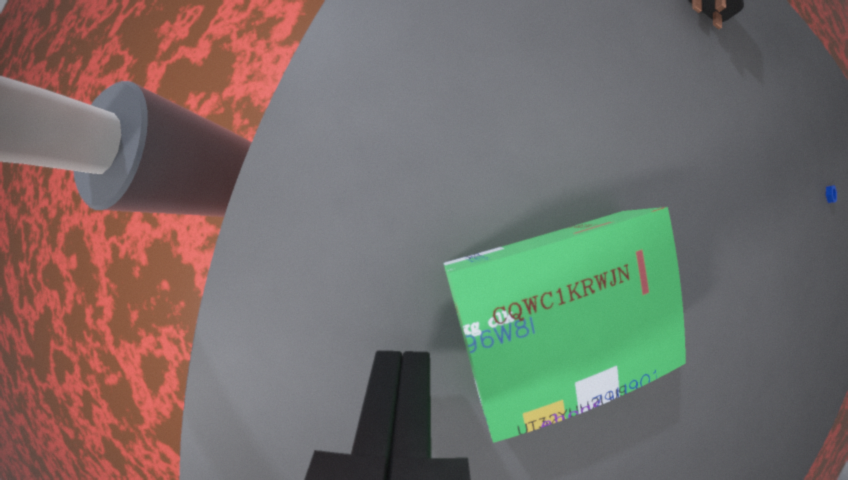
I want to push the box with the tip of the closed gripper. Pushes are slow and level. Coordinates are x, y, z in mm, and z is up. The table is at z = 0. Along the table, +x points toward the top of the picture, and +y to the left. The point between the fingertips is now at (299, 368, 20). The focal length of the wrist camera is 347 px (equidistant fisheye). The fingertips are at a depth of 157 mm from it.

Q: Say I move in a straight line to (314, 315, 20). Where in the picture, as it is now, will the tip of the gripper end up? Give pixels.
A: (516, 336)

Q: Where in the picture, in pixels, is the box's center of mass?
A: (572, 317)

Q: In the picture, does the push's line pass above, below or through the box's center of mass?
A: Through it

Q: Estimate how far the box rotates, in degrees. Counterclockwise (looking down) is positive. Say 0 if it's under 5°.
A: 0
